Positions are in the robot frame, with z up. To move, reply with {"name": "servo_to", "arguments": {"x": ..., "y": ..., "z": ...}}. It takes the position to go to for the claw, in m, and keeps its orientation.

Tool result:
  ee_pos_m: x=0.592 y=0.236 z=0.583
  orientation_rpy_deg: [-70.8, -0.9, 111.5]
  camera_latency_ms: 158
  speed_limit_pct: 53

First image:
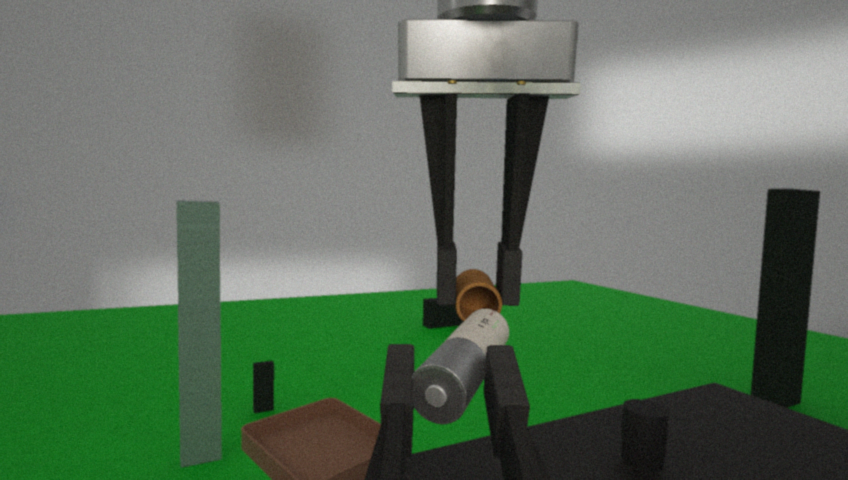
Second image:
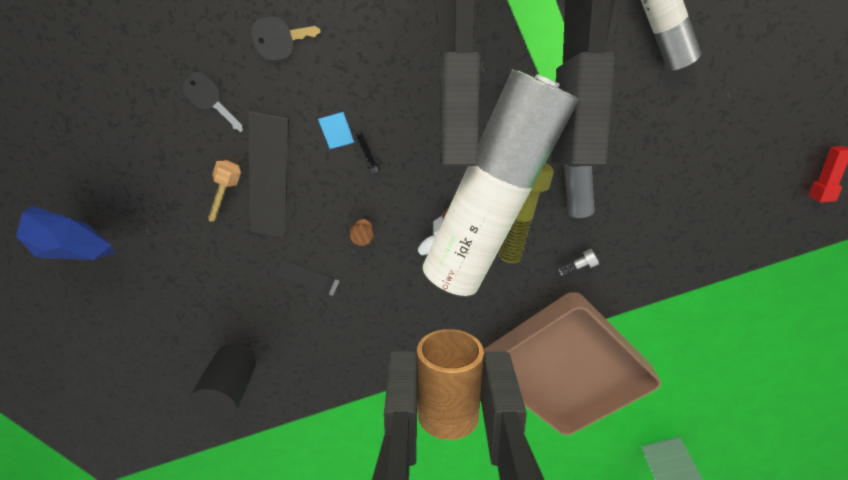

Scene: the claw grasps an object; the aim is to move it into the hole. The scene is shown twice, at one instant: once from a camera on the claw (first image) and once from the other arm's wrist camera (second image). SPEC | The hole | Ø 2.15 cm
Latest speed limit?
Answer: 53%
